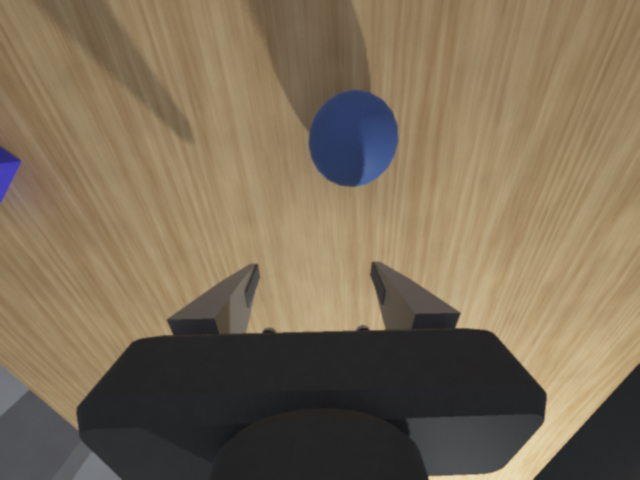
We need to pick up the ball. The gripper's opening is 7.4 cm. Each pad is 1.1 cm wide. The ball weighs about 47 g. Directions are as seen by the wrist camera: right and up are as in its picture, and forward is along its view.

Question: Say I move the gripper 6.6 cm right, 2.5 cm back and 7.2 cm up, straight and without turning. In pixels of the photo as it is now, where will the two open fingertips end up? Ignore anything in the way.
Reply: (366, 145) and (499, 145)

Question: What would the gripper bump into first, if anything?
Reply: The ball
